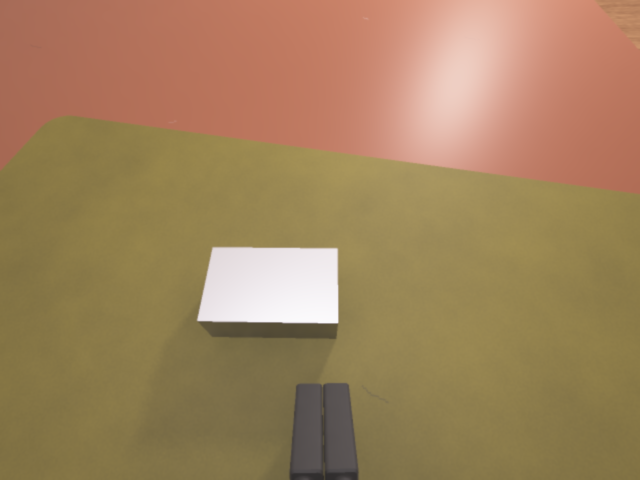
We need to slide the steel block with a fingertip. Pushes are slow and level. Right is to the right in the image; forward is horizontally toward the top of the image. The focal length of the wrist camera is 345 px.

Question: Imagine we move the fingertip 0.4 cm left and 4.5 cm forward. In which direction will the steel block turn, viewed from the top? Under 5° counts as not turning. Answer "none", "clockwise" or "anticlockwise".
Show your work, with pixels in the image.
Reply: The push goes from (322, 401) to (311, 274).
In the image, it goes mostly up.
The center of mass is at (274, 293).
The push's line passes right of the center of mass.
Pushing up, right of the center of mass, turns it counterclockwise.
Answer: anticlockwise
